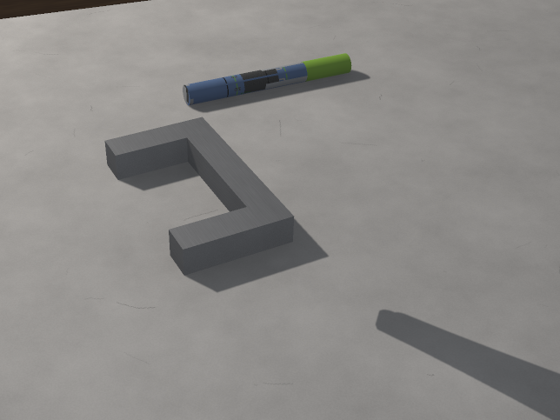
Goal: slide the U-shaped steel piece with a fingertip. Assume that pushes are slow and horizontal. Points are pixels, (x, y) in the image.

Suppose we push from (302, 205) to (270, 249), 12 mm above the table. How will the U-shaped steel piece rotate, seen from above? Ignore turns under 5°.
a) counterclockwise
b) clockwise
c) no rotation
b
